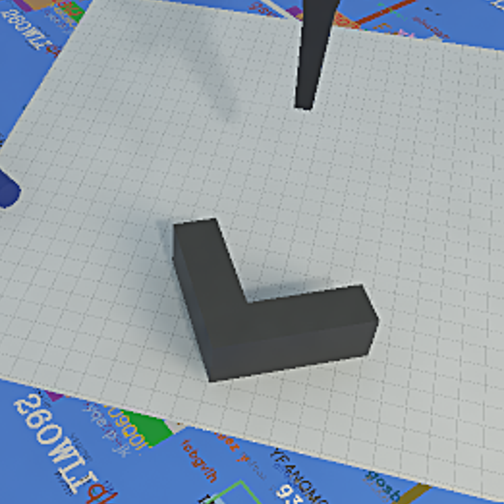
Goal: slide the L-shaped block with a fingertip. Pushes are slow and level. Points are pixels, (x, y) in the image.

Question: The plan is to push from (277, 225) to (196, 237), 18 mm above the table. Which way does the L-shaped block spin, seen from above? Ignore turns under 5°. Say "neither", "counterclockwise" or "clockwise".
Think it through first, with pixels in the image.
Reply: In the image, it goes mostly left.
The center of mass is at (251, 310). Projected to the push's height, it's at (252, 304).
The push's line passes above the center of mass.
Pushing left, above the center of mass, turns it counterclockwise.
Answer: counterclockwise
